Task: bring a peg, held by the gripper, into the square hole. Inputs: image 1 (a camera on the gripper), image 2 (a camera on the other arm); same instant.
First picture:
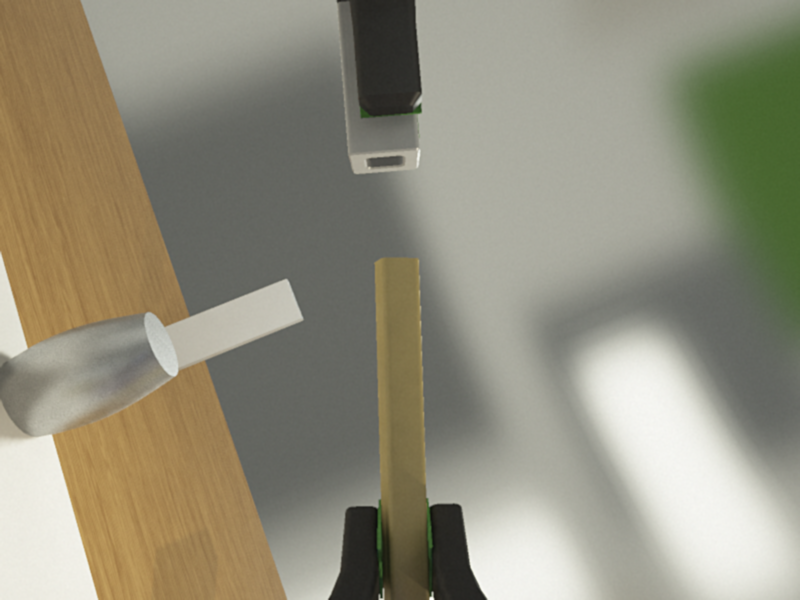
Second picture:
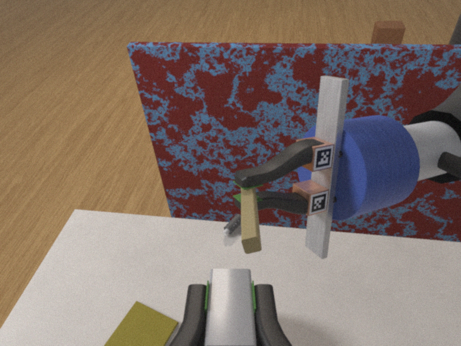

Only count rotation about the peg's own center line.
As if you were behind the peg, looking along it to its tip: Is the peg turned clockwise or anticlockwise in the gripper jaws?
Clockwise
